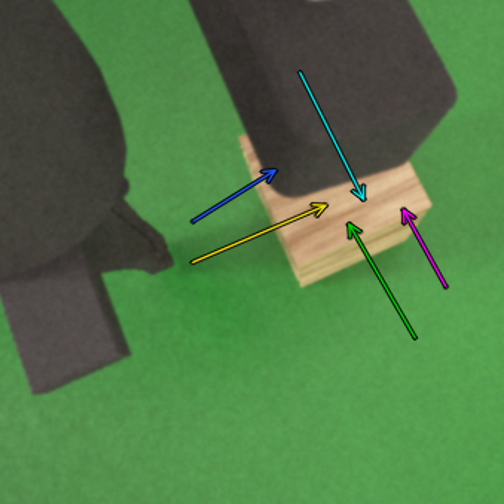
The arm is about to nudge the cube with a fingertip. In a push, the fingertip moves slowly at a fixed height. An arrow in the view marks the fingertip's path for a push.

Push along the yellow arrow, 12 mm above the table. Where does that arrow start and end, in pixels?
From [192, 262] to [325, 205]

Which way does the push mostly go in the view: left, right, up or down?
right

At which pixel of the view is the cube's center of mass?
[331, 194]

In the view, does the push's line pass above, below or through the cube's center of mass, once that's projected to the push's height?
Through it

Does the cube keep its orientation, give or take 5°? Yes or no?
Yes
